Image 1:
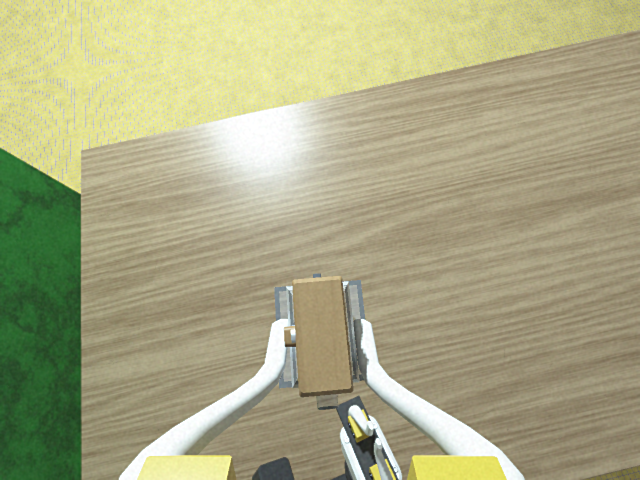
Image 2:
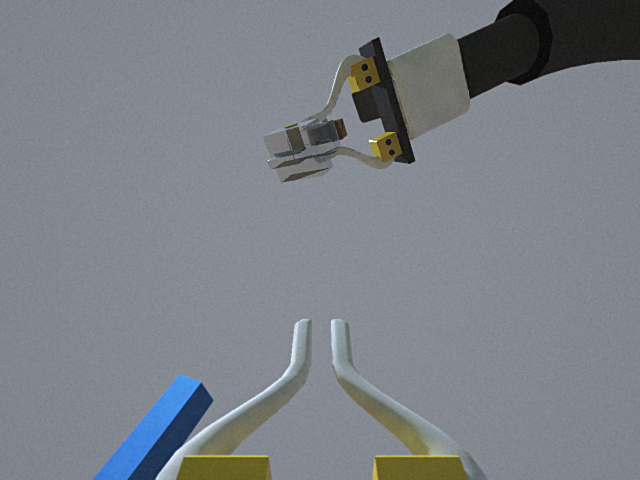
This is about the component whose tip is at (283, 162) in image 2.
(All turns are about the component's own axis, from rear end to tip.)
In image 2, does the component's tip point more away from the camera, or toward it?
Toward
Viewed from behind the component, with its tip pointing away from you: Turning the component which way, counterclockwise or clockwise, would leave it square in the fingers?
Clockwise
